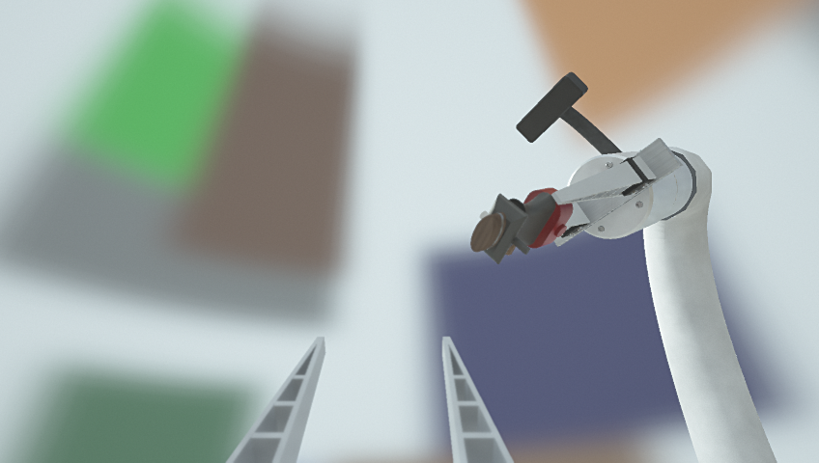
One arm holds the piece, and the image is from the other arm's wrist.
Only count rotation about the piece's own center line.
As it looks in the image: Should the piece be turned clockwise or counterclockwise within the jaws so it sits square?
Clockwise
